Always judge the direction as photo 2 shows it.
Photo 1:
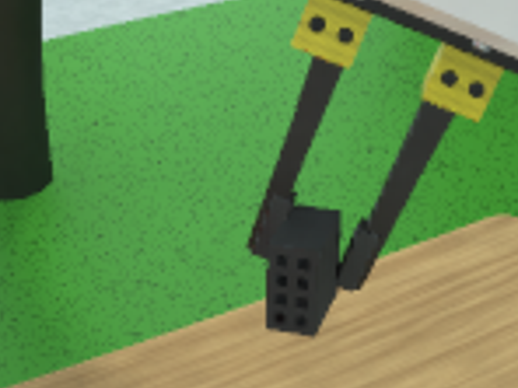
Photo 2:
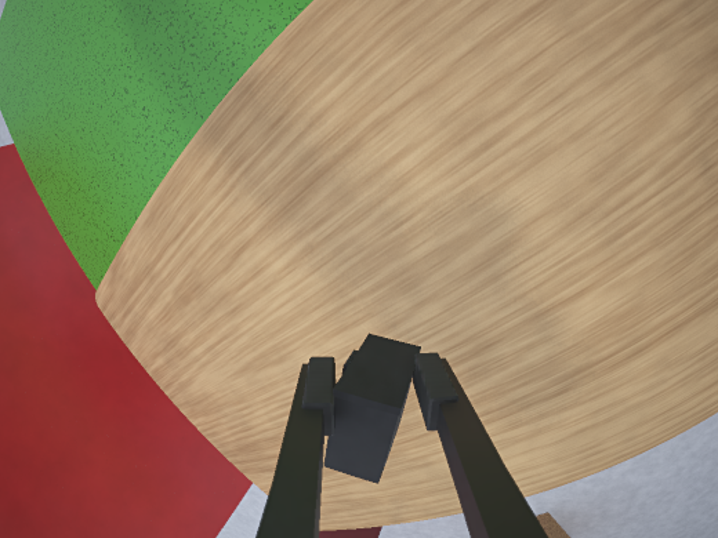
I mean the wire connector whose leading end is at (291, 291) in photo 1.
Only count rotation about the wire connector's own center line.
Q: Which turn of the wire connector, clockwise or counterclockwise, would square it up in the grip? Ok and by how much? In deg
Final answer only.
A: 19 degrees counterclockwise

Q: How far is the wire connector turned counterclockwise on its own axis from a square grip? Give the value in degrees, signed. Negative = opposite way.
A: -19
